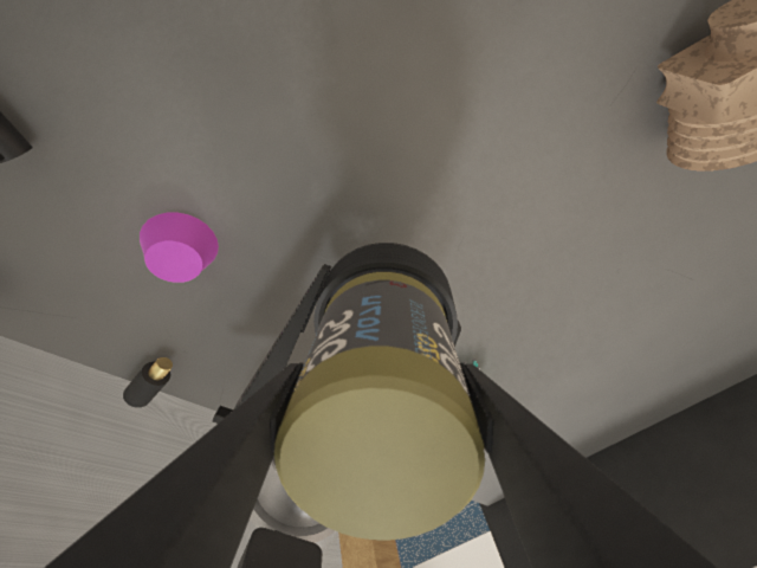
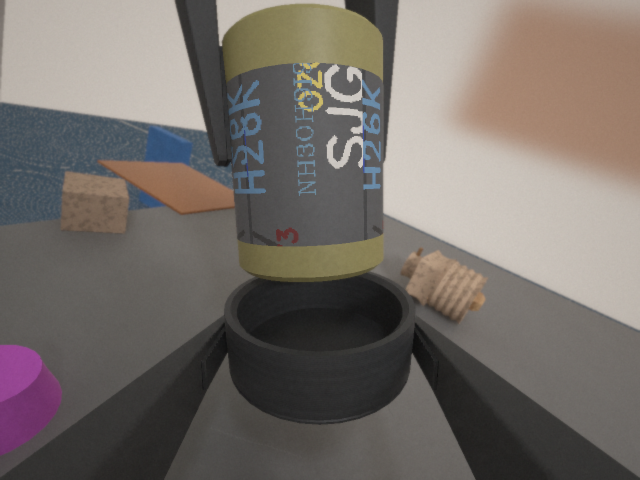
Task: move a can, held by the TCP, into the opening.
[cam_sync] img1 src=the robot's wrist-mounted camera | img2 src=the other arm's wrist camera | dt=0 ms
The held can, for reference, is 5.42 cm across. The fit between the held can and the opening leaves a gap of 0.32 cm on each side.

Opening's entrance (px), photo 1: (385,327)
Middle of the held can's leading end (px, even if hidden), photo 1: (384,328)
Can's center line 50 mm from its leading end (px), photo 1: (381,401)
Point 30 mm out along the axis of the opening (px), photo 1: (382,369)
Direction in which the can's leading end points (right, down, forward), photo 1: [0.04, -0.35, 0.93]
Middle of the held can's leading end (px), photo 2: (311,262)
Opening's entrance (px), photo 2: (319,297)
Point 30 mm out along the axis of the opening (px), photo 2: (319,219)
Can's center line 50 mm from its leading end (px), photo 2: (306,126)
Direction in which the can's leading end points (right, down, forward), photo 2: [0.04, 0.99, 0.16]
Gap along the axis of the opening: 11.5 mm
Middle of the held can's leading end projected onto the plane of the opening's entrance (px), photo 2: (312,289)
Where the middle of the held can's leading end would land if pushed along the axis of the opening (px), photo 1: (385,314)
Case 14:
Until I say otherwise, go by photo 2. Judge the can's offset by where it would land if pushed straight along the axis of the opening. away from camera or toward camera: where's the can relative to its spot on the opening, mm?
away from camera, 7.0 mm
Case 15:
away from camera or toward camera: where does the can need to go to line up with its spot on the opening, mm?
toward camera, 7.0 mm
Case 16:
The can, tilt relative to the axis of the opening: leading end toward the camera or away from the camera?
Toward
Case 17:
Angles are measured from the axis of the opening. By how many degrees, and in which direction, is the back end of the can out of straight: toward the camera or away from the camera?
7°, away from the camera
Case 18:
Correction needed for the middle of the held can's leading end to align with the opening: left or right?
Right
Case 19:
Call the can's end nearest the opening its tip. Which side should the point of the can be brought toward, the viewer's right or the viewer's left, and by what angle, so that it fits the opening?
The viewer's left, 2°
